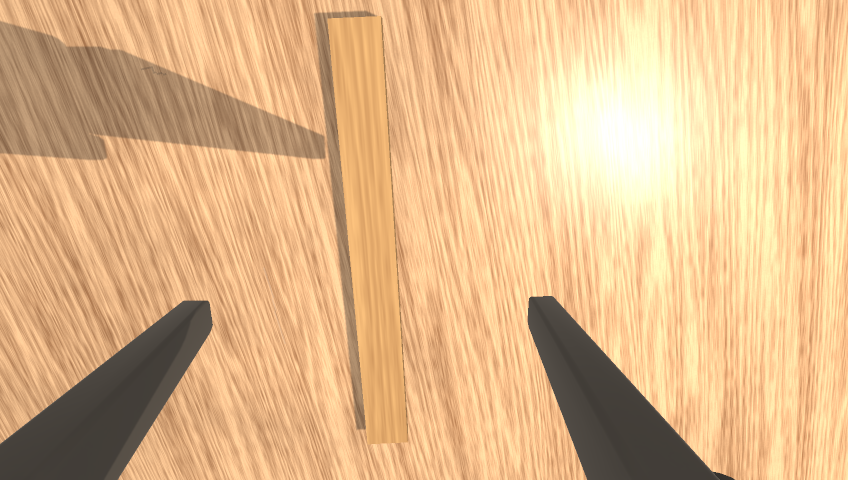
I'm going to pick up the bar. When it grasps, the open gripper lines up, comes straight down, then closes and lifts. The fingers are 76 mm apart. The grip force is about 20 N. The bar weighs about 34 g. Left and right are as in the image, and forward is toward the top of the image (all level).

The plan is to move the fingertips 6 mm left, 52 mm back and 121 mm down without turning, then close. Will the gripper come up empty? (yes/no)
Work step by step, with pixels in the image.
Open fingertips: [300, 294] and [457, 293]
Their height above the table: 7 mm
Way in: clear.
The fingers overlap it by 6 mm from their tips.
Width at the pads: 20 mm
Once gripped, the pads press on it head-on.
Weight: about 34 g
Center of mass: [374, 255], 20 mm horizontally from the middle of where it's gripped
The pads can hold that.
Answer: no

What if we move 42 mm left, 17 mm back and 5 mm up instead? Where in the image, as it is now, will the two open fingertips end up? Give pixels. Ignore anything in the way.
[33, 390] and [353, 385]

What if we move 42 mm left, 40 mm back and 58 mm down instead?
[166, 339] and [375, 336]

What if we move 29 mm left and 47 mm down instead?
[171, 246] and [409, 244]
